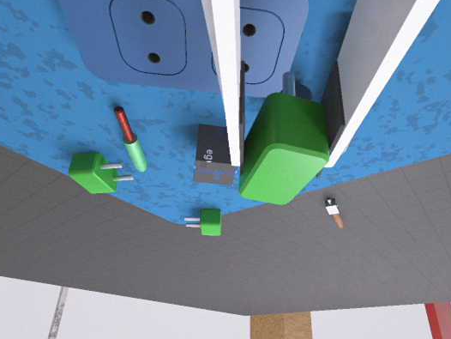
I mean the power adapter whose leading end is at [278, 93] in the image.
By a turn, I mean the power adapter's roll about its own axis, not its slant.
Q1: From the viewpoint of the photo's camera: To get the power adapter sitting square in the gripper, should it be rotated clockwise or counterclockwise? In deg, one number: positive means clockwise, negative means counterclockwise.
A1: -17

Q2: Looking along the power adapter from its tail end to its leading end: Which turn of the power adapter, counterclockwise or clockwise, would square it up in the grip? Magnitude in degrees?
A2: Counterclockwise, 17°
